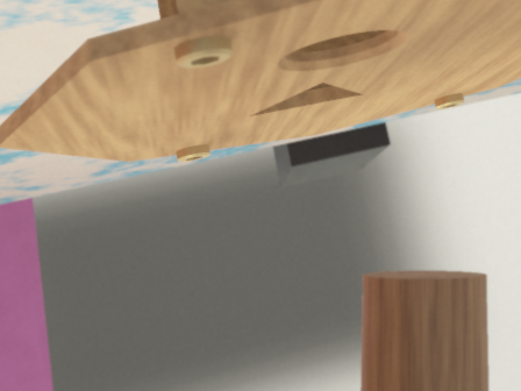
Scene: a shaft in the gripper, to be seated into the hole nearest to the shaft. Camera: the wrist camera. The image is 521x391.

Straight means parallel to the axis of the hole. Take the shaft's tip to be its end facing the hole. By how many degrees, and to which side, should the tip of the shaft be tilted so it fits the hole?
14° to the left
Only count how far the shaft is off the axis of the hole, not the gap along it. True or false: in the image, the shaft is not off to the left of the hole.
True
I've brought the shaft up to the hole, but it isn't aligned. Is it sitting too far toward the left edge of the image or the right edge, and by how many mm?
The right edge, 3.8 mm
